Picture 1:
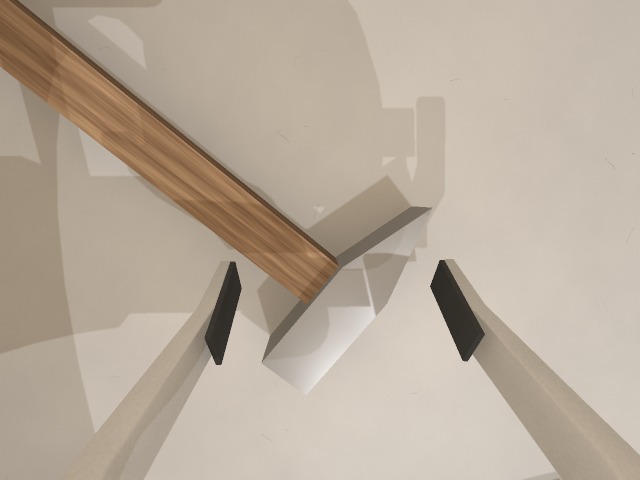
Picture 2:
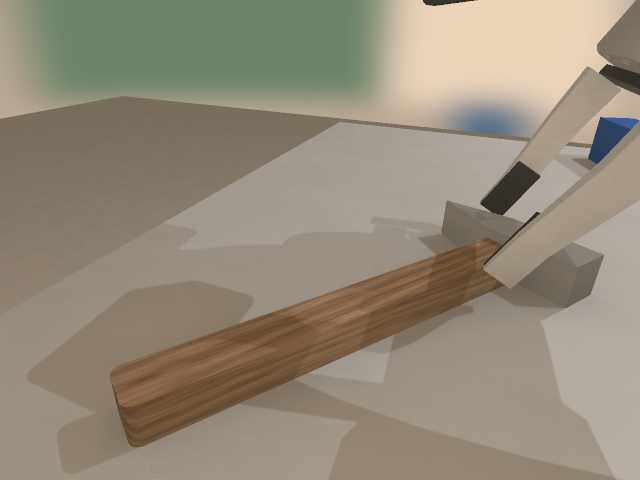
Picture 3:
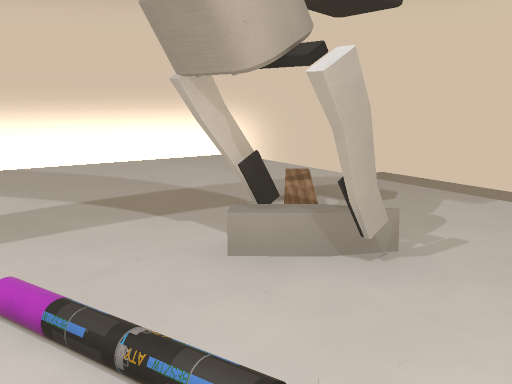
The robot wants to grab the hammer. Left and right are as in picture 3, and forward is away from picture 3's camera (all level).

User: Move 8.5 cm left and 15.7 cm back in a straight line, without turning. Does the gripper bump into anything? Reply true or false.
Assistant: true
